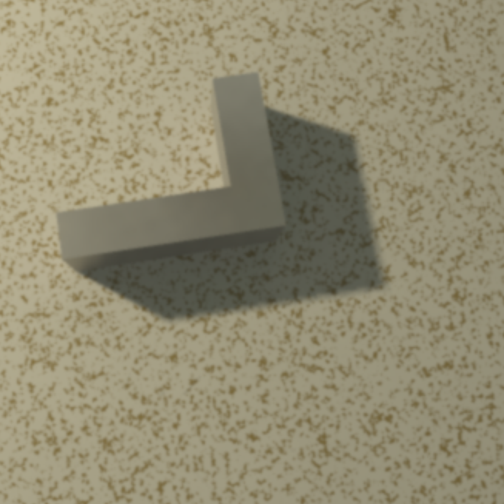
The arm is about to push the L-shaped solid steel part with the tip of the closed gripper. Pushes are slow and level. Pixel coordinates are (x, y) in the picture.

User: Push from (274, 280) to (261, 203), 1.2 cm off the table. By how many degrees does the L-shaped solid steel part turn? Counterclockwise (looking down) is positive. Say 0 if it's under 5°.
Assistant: 21
